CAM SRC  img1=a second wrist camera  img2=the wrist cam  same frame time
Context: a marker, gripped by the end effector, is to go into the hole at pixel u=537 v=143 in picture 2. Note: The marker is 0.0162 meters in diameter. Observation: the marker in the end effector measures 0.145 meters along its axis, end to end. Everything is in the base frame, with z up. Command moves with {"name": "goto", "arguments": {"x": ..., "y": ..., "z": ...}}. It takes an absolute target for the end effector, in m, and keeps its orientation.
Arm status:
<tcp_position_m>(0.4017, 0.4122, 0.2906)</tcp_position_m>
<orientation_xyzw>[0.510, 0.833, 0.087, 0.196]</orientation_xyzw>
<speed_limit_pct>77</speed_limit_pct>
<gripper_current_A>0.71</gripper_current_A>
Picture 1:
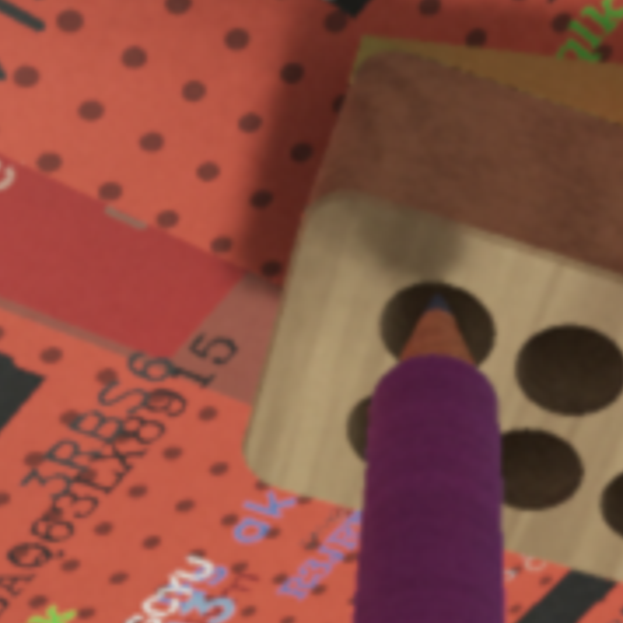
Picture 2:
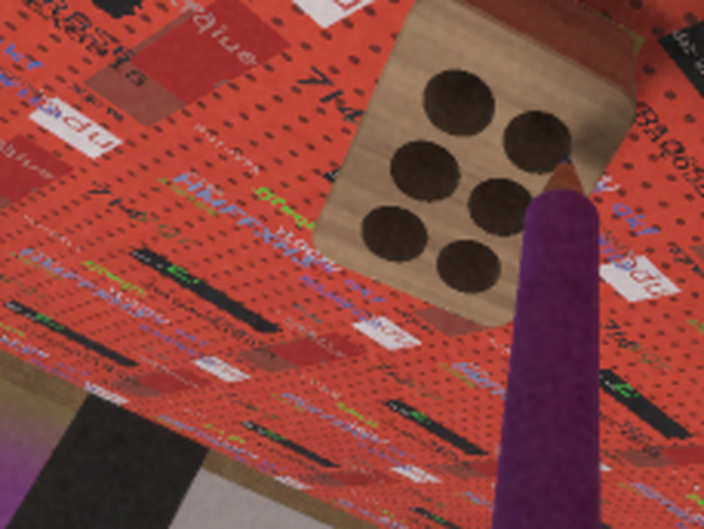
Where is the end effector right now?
(0.4017, 0.4122, 0.2906)
